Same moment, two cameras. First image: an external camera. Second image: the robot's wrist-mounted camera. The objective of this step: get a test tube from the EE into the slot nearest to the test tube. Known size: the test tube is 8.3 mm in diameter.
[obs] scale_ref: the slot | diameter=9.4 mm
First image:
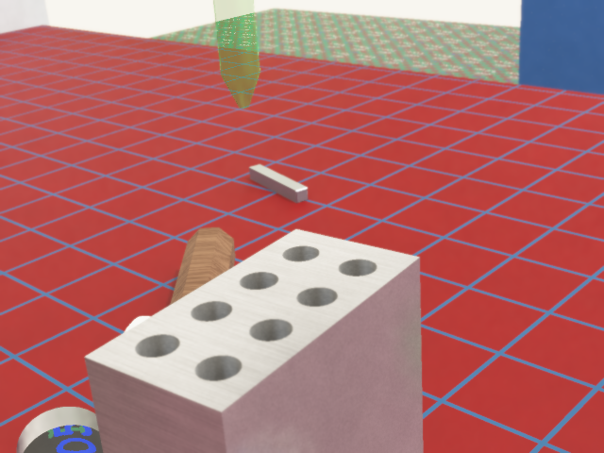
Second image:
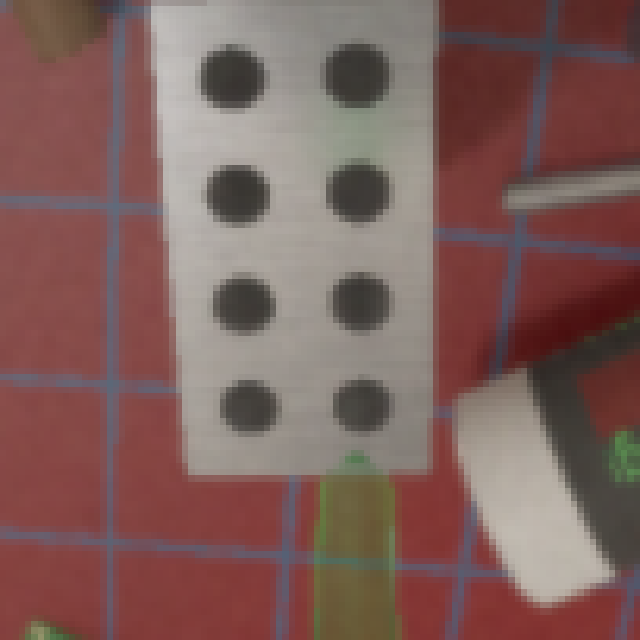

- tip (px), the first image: (244, 107)
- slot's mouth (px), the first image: (258, 280)
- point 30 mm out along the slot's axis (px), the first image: (246, 160)
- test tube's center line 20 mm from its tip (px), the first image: (234, 13)
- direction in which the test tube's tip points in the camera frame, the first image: [0.07, 0.92, 0.39]
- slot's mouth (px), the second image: (360, 303)
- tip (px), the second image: (355, 458)
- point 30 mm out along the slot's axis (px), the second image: (361, 407)
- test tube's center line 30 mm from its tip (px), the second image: (355, 615)
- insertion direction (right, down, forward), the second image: [0.00, -0.56, 0.83]
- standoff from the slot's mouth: 42.1 mm
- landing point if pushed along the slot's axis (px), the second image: (355, 303)
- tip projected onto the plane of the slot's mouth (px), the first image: (261, 281)
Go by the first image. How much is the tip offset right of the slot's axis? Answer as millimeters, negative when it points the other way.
0.5
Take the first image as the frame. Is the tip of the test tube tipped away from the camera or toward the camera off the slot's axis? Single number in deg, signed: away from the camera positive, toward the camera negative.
0
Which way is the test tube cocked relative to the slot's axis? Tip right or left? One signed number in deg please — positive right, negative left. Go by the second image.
0
